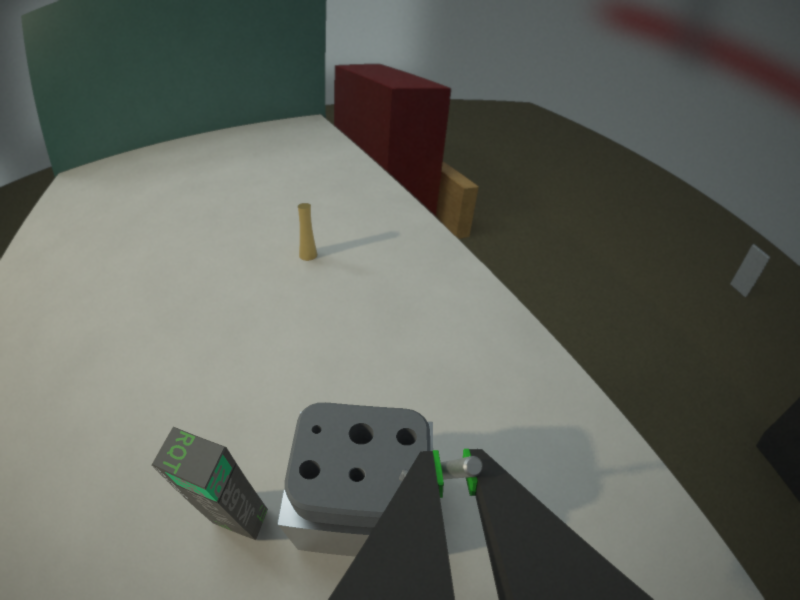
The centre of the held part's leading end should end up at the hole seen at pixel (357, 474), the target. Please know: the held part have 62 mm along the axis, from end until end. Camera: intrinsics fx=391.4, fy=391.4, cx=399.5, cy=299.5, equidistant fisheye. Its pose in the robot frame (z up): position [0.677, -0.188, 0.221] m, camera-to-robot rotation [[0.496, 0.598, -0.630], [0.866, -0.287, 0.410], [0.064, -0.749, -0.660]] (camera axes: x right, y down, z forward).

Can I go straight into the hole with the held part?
Not yet. Tilt the held part's top 13 deg left and 21 deg away from the camera, pivoting on its leading end. Move the held part 18.3 mm left and 0.9 mm away from the camera. Then push it straight in.
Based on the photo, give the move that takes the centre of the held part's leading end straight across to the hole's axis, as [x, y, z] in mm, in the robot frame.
[-10.2, -15.2, 0.0]
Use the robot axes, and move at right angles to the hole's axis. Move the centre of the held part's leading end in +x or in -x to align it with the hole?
-x
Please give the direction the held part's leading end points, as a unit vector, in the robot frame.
[-0.41, -0.01, -0.91]
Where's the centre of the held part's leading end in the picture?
(403, 475)
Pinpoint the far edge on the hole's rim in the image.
(357, 467)
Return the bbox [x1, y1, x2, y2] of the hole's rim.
[349, 467, 364, 481]
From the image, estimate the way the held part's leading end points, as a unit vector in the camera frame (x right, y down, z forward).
[-0.27, 0.44, 0.85]
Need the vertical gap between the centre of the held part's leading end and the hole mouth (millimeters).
4.2
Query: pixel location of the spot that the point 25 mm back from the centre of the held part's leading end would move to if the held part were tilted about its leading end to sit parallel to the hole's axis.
(408, 447)
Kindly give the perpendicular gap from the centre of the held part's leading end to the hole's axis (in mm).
18.4
